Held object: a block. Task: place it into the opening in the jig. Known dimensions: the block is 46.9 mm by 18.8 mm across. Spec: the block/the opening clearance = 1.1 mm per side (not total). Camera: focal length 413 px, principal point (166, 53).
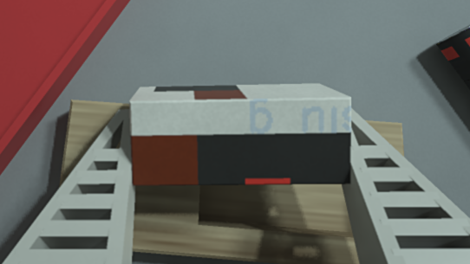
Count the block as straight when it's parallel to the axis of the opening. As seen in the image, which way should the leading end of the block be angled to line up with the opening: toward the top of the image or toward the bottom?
bottom
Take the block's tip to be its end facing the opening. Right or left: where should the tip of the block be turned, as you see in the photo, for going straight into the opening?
left
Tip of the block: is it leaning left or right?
Right.
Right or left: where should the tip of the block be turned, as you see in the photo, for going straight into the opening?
left
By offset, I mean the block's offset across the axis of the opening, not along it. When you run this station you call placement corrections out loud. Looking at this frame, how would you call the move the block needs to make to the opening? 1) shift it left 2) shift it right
2
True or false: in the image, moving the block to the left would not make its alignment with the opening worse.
False
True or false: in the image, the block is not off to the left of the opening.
False
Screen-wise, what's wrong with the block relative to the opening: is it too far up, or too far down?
It's too far up on the screen.
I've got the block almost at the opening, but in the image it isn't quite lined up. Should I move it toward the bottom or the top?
bottom
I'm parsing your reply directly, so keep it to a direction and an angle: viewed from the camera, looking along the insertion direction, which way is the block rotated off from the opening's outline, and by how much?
counterclockwise 5°
